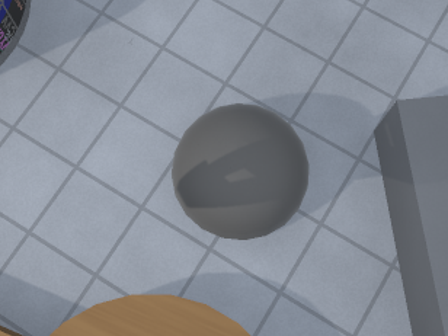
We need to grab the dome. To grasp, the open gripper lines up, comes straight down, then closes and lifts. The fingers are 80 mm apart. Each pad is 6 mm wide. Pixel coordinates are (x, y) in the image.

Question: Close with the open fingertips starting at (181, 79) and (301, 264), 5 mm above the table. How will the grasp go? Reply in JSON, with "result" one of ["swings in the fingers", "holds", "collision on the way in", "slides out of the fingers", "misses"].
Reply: {"result": "holds"}
